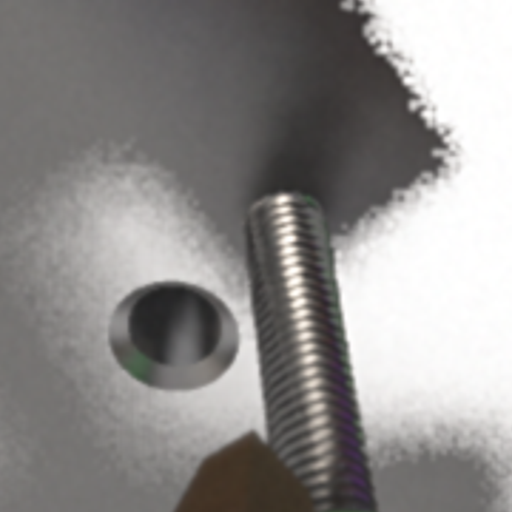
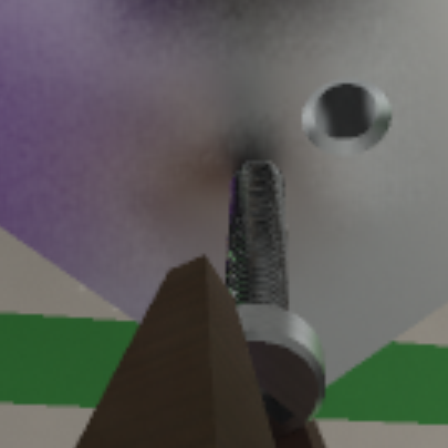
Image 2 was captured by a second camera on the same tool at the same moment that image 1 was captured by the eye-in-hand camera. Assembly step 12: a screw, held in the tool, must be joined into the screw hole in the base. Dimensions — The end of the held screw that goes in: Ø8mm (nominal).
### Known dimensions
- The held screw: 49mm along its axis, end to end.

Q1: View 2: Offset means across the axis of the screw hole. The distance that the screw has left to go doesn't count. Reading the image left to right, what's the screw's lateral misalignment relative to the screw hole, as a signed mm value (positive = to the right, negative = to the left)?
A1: -14.1 mm
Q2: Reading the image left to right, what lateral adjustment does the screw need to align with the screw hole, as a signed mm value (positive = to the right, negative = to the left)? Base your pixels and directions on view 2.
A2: +14.1 mm
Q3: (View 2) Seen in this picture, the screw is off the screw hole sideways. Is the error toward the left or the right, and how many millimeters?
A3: Toward the left, 14.1 mm
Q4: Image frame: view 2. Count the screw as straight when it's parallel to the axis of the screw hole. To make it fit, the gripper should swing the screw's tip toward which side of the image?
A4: Left
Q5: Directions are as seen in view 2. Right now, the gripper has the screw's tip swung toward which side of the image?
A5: Right
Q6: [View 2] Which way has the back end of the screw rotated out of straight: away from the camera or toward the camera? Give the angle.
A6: Toward the camera, 6.7°
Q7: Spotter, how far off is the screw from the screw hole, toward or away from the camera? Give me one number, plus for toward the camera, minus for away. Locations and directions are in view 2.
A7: -8.2 mm
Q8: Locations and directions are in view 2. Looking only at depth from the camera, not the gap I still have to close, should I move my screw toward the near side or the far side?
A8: Toward the near side.
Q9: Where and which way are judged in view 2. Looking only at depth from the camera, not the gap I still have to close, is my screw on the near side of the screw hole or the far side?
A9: It's on the far side.
